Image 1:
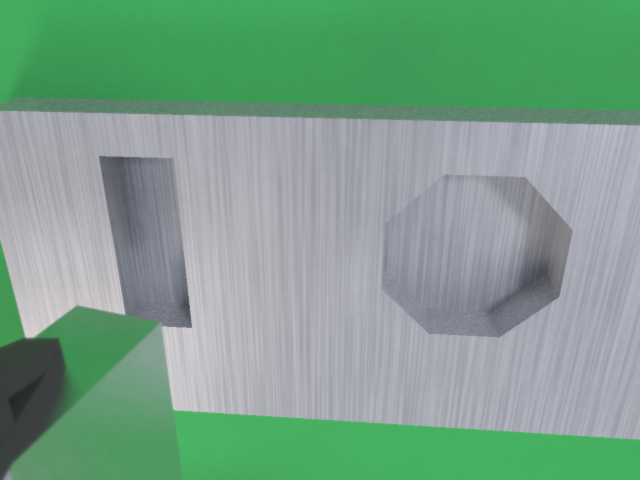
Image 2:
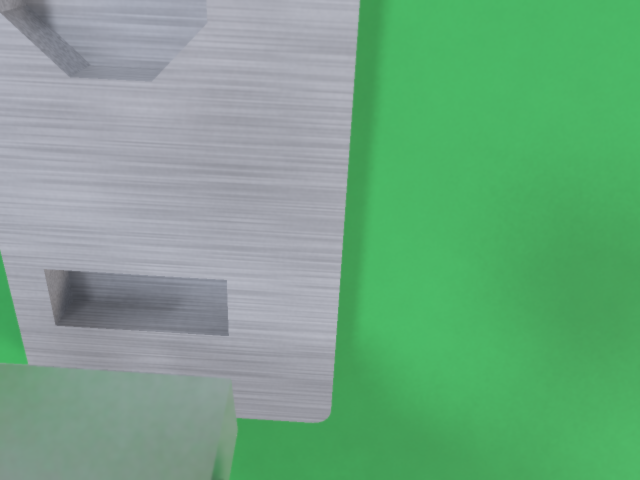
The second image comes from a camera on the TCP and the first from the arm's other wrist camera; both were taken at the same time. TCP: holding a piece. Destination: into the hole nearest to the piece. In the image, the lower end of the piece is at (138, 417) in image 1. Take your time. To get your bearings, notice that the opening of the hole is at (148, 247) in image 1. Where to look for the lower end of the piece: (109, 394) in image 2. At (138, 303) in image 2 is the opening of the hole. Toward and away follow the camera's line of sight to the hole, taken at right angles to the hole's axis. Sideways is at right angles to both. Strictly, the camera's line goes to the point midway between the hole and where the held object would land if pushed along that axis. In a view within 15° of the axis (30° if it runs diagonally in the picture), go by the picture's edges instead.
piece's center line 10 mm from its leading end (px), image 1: (98, 462)
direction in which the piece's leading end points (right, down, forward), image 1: [0.32, -0.40, 0.86]
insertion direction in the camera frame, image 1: [0.09, -0.43, 0.90]
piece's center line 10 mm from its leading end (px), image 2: (87, 454)
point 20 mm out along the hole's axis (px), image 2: (107, 361)
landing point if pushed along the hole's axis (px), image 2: (176, 261)
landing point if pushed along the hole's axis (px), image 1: (205, 287)

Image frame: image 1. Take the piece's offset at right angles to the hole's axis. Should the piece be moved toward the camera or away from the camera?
toward the camera

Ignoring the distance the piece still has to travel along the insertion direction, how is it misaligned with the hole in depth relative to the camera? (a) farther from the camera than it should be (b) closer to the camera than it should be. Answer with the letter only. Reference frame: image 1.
a

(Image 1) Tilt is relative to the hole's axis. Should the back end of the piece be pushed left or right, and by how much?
Right, 12°

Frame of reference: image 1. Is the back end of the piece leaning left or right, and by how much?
Left, 12°

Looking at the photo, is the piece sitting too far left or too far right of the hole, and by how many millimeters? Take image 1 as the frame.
Too far right, 15.0 mm

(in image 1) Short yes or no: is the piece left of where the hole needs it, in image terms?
No

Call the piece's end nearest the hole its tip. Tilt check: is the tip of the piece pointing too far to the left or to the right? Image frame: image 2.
left
